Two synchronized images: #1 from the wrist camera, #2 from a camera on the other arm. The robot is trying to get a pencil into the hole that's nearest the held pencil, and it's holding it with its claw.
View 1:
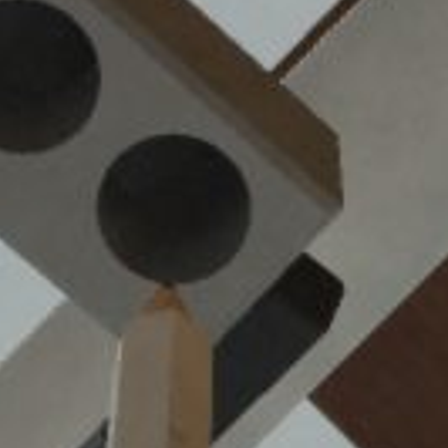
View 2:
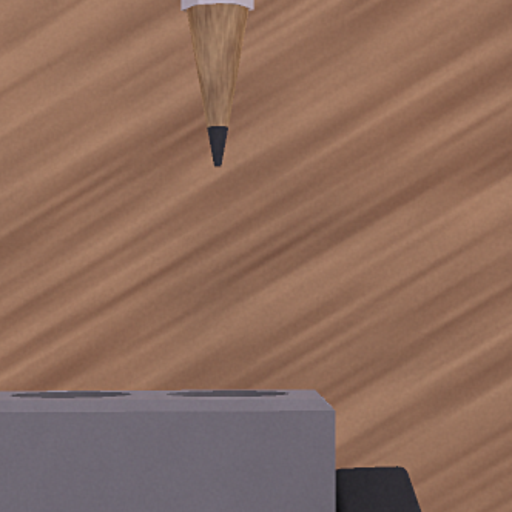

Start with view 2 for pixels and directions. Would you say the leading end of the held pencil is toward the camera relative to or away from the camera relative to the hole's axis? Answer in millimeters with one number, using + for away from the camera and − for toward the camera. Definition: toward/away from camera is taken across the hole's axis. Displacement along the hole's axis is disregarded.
+1
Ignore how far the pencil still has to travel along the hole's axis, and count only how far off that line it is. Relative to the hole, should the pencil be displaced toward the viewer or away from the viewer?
Toward the viewer
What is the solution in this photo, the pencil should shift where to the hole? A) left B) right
B
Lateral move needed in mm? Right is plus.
1 mm
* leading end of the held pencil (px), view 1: [167, 284]
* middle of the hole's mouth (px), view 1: [174, 210]
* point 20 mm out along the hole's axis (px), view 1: [169, 273]
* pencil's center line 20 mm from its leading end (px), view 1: [163, 359]
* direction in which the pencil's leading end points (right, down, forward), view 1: [-0.02, -0.46, 0.89]
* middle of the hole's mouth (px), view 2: [227, 393]
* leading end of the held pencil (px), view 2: [217, 166]
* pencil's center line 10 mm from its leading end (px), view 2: [217, 85]
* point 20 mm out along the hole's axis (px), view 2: [226, 233]
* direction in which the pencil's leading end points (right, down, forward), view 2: [0.00, 1.00, 0.07]
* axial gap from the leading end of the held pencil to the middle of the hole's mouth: 28 mm
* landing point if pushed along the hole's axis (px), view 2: [219, 393]
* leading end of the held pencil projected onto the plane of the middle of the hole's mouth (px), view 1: [174, 192]
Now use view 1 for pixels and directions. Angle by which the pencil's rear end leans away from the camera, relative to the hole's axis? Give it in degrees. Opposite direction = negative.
-0.1
